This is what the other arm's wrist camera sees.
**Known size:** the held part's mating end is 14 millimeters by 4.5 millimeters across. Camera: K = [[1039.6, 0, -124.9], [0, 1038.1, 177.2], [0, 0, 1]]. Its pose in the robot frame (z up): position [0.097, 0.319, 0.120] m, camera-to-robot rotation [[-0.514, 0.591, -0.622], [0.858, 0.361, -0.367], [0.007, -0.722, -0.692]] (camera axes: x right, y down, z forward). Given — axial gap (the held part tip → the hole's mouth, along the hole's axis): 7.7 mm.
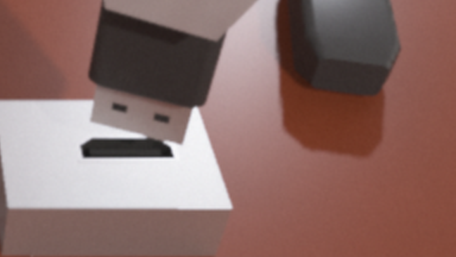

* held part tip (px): [138, 125]
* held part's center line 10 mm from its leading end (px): [151, 73]
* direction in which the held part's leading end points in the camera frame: [-0.01, 0.72, 0.69]
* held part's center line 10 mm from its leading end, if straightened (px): [151, 73]
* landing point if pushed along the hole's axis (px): [129, 163]
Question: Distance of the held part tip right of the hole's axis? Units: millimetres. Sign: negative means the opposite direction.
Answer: 1.0
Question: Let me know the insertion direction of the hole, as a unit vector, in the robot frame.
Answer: [0.00, 0.00, -1.00]
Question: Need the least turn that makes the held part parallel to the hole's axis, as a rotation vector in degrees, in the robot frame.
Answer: [0, 0, 0]
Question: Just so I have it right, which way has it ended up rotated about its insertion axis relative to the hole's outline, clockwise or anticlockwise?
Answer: Clockwise
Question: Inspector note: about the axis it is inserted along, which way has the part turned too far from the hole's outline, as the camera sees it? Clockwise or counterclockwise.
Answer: clockwise
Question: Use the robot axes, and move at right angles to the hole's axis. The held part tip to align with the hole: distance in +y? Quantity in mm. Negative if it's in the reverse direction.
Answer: -1.7
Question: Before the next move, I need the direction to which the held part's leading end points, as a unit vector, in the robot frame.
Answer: [0.00, 0.00, -1.00]
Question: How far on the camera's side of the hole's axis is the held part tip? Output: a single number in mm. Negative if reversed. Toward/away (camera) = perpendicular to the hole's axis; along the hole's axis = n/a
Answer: 3.4
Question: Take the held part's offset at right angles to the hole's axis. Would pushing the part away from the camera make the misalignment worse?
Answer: No
